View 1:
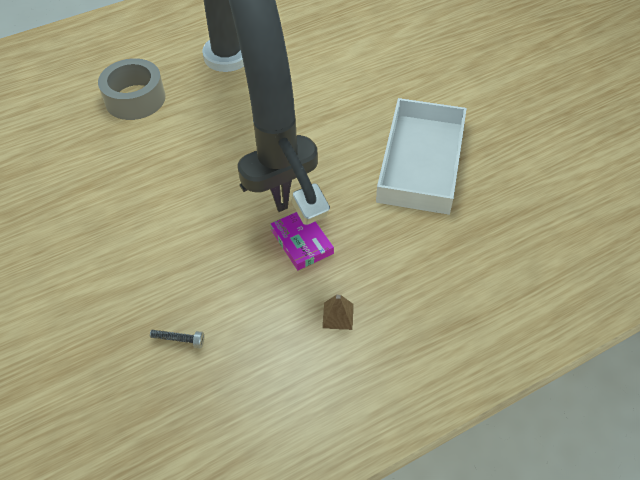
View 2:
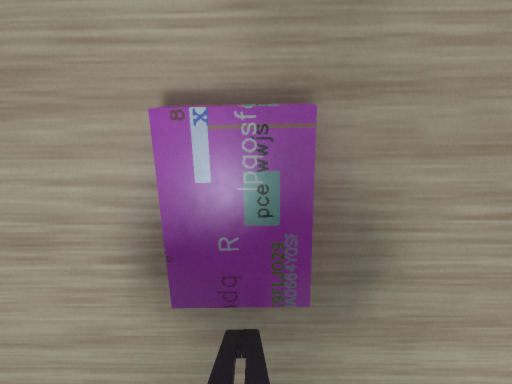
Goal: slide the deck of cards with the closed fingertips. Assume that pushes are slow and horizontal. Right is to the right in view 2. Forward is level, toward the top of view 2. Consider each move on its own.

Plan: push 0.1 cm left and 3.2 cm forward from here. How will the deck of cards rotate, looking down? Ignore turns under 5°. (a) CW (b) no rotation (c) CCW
b

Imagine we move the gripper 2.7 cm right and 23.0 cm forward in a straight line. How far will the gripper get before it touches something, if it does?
About 1.8 cm

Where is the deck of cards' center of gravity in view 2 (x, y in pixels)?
[238, 209]

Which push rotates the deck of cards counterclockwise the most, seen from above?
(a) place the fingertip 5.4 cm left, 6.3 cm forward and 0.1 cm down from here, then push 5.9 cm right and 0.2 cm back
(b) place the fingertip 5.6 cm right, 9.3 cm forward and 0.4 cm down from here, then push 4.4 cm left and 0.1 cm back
(b)

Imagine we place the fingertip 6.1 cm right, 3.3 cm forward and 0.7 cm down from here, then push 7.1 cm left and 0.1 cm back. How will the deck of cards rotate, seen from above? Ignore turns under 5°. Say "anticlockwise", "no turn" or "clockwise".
clockwise

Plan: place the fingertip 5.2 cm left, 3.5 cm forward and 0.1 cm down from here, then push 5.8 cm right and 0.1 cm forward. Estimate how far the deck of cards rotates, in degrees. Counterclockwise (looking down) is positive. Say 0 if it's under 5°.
39
